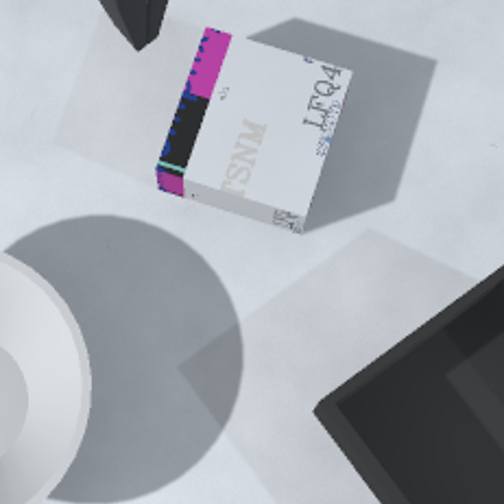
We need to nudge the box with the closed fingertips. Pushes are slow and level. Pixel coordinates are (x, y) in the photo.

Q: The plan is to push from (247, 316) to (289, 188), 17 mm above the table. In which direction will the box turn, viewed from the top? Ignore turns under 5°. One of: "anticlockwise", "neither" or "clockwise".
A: anticlockwise
